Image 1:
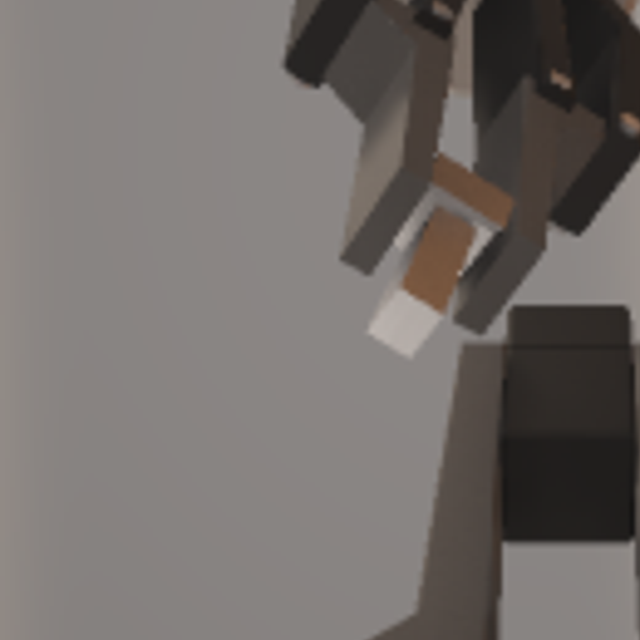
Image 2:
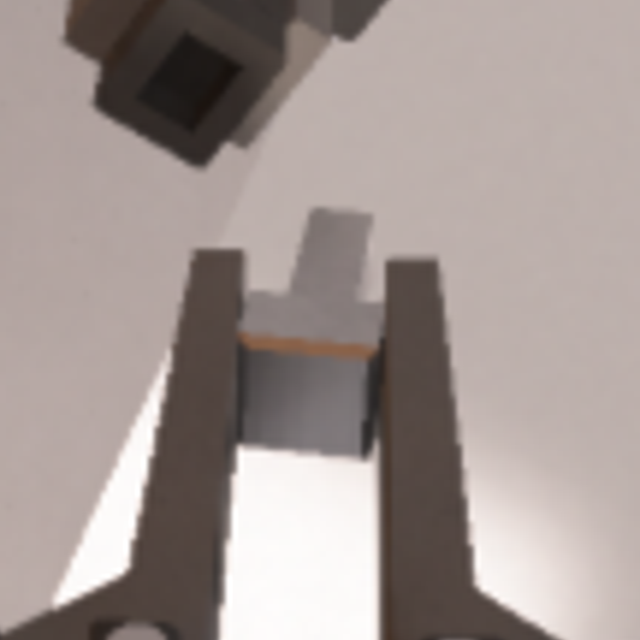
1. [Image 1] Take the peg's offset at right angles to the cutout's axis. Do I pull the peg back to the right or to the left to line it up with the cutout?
right

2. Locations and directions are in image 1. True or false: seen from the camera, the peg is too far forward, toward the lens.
False

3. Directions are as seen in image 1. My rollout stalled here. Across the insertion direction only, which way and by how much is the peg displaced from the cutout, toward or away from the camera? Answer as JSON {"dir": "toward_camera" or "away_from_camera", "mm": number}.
{"dir": "away_from_camera", "mm": 4.5}

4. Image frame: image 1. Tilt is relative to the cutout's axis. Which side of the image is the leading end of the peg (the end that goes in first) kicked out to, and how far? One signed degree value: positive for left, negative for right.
10°

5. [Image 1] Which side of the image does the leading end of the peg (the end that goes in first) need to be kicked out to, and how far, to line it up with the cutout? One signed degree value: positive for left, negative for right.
-10°
